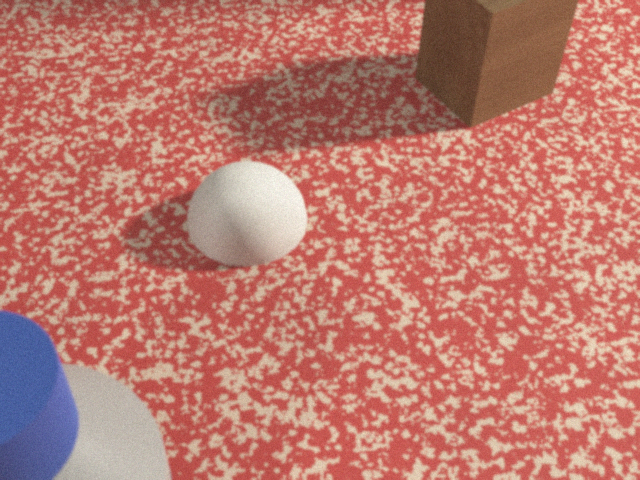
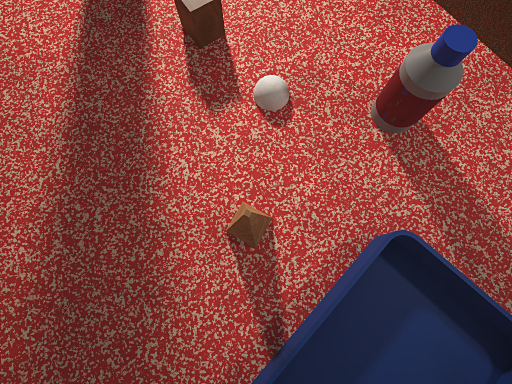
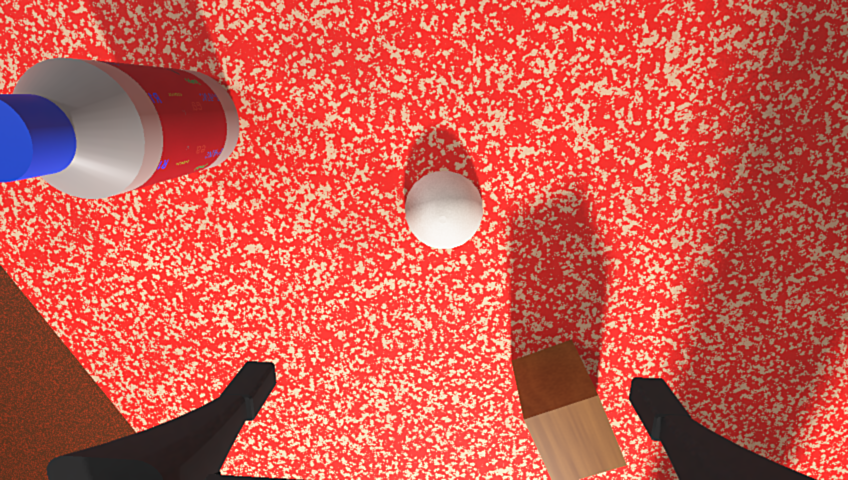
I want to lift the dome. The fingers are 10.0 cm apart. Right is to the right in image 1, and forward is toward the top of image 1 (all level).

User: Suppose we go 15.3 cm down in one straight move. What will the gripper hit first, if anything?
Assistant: The table
